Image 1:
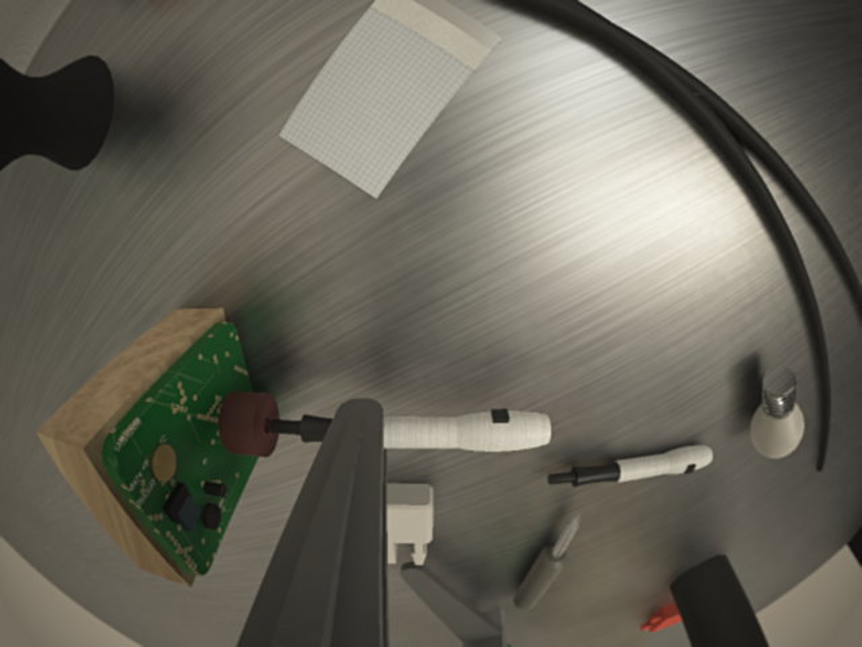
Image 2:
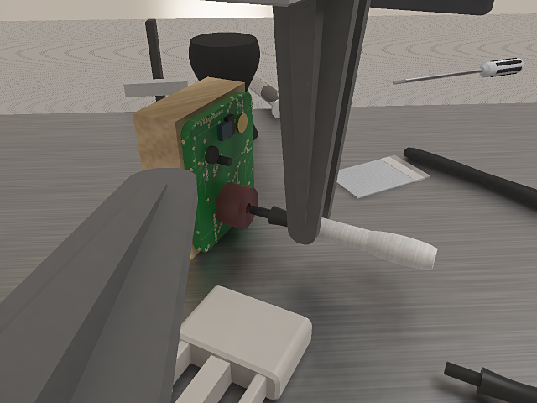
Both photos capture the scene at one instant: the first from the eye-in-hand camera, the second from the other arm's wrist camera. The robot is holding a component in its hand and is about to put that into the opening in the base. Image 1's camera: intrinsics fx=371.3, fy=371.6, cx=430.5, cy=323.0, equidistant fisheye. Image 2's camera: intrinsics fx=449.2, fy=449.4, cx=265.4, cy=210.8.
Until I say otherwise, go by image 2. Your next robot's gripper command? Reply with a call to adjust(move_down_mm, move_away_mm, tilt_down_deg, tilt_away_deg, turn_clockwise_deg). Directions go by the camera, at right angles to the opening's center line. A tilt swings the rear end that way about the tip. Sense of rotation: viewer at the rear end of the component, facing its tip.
adjust(0.0, 0.0, 0, 0, 0)
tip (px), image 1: [272, 426]
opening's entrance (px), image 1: [267, 425]
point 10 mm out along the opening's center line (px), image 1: [303, 428]
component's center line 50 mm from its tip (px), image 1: [474, 432]
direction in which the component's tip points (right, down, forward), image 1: [-1.00, 0.00, 0.00]
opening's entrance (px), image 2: [248, 208]
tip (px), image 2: [251, 209]
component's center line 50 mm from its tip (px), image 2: [380, 244]
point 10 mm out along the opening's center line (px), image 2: [271, 214]
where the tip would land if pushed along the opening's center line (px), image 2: [248, 208]
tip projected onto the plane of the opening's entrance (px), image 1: [267, 425]
